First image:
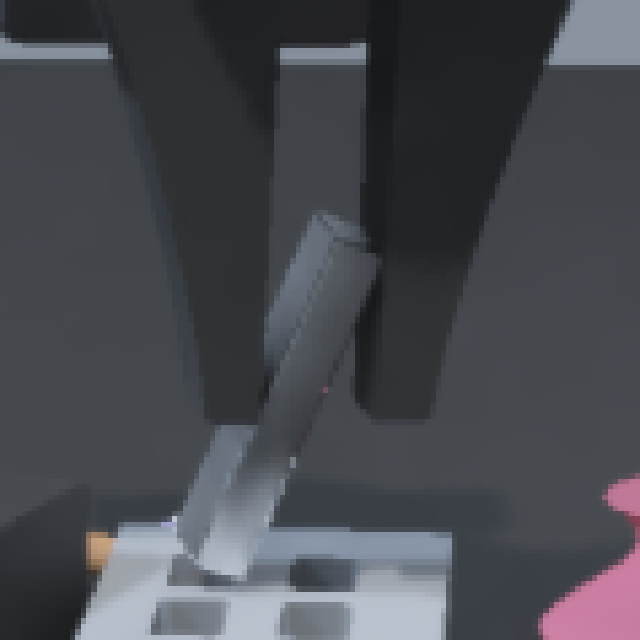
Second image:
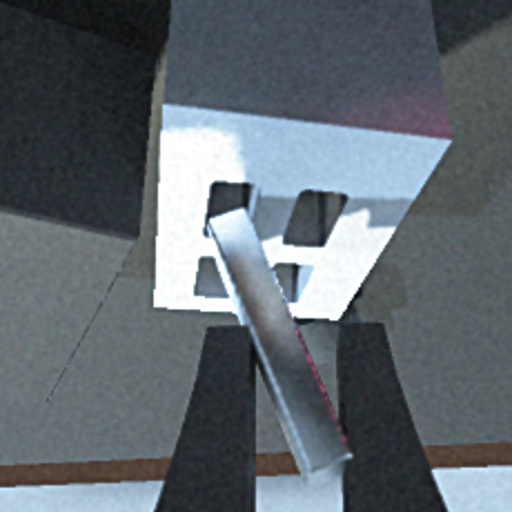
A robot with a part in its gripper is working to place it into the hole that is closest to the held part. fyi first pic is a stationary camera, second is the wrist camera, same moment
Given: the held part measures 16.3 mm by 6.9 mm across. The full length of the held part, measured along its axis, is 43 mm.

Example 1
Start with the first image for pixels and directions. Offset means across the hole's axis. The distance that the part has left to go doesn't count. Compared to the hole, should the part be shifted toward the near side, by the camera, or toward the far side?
Toward the far side, 3.3 mm.

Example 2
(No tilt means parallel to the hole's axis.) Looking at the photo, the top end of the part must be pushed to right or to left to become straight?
left
